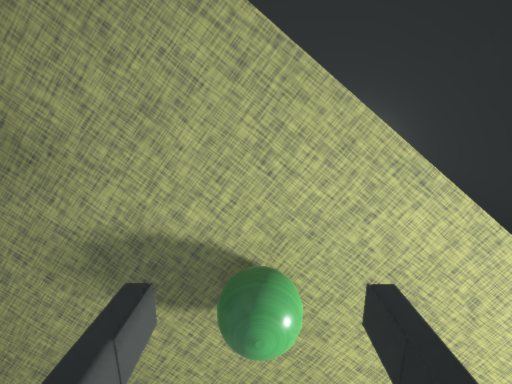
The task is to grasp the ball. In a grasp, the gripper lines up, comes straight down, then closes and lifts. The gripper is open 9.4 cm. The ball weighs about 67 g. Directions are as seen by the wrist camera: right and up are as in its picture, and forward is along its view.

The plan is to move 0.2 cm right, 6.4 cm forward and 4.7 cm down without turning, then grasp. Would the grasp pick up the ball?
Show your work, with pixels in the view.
Open fingertips: (192, 331) and (328, 332)
Their height above the table: 3.6 cm
Way in: clear.
The fingers overlap it by 2.4 cm from their tips.
Width at the pads: 5.7 cm
Once gripped, the pads press on it about 10° from head-on.
Weight: about 67 g
Center of mass: (259, 310), 1.3 cm horizontally from the middle of where it's gripped
The pads can hold that.
Answer: Yes.

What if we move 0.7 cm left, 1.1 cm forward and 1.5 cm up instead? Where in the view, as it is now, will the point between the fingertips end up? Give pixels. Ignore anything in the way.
(245, 264)

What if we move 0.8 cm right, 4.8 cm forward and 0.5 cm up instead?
(271, 263)
